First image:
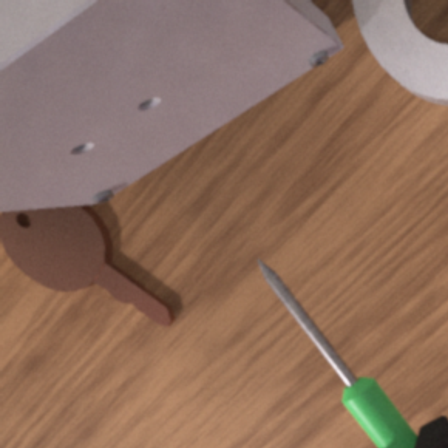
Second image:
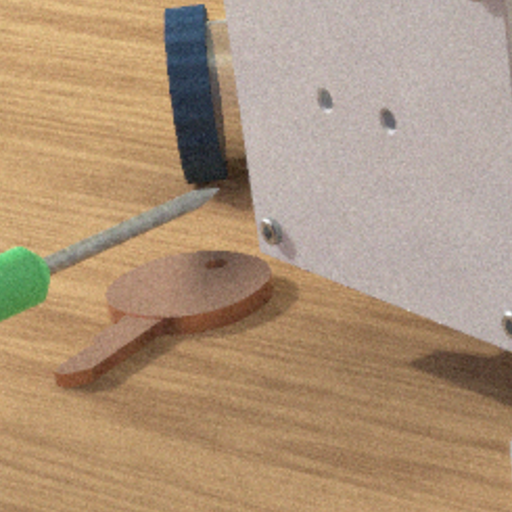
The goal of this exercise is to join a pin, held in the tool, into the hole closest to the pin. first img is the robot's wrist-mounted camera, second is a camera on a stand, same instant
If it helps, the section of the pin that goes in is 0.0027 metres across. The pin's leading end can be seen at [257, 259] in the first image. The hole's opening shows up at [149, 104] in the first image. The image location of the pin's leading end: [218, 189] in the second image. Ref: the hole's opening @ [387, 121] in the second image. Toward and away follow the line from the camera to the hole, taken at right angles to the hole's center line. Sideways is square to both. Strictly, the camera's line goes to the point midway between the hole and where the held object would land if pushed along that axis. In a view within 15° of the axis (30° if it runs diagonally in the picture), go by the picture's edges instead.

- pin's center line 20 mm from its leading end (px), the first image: [320, 340]
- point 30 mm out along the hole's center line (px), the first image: [250, 253]
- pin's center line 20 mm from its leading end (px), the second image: [107, 239]
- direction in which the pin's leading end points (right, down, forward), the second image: [0.69, -0.33, 0.64]
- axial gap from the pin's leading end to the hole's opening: 31.5 mm
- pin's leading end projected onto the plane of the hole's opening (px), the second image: [389, 124]
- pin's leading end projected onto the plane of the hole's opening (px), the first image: [152, 103]
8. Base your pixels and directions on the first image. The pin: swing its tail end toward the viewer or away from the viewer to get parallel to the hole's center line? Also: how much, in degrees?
0 deg
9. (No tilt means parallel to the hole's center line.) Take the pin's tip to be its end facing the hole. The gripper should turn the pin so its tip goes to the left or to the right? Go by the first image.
So the tip goes to the right.
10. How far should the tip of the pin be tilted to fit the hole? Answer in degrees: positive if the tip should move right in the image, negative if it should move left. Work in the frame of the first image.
+4°
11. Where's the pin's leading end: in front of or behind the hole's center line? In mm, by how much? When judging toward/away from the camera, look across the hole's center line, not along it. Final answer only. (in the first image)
0.3 mm behind
